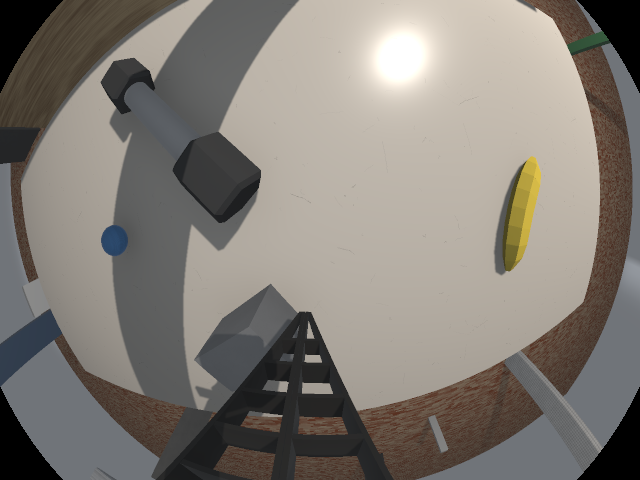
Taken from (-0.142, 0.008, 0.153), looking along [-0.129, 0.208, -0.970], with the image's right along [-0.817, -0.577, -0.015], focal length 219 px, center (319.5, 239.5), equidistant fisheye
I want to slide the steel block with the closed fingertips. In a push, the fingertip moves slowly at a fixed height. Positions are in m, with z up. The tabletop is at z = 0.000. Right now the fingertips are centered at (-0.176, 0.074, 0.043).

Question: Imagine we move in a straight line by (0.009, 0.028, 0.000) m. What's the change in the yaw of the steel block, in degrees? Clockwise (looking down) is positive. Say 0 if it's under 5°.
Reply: 0

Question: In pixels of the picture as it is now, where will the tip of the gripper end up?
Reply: (270, 336)

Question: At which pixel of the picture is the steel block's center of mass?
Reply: (250, 338)

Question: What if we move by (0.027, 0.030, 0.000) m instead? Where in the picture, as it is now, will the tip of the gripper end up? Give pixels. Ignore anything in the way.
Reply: (244, 322)

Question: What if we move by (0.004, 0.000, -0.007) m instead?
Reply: (300, 305)

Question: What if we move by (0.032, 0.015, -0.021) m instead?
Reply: (257, 288)

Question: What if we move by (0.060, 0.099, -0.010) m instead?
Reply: (184, 341)

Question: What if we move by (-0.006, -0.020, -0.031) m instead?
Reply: (331, 274)

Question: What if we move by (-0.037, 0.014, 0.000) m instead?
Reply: (340, 355)

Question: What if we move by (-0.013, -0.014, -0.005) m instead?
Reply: (336, 306)
